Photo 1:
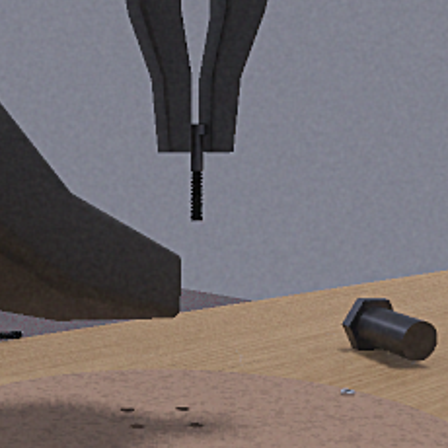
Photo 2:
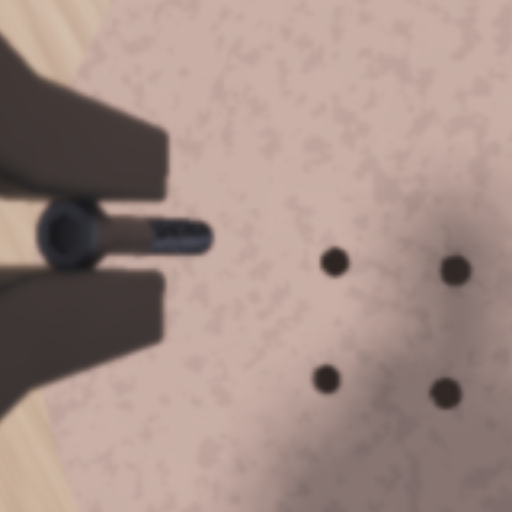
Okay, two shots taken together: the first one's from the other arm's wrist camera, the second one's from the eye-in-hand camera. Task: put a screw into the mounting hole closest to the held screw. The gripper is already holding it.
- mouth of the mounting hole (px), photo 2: (334,262)
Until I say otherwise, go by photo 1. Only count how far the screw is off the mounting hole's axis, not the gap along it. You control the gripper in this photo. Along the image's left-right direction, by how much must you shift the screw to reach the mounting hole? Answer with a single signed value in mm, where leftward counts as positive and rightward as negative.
+1.4 mm
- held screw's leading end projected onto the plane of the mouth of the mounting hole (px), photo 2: (350,257)
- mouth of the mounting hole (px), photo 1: (182,408)
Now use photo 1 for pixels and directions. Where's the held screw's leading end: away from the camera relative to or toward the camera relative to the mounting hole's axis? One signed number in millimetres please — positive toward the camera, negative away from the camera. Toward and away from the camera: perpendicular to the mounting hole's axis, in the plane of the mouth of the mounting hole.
+2.2
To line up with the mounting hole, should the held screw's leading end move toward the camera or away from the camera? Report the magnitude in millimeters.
2.2 mm away
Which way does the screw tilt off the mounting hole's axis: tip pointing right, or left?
right
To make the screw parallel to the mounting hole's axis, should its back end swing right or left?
right
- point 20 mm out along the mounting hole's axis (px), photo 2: (293,257)
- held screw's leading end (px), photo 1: (196,220)
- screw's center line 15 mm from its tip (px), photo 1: (196,168)
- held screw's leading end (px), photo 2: (198,237)
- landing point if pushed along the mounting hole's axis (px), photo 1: (187,410)
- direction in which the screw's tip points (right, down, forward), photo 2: [0.46, 0.00, 0.89]
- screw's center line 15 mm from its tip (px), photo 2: (133,235)
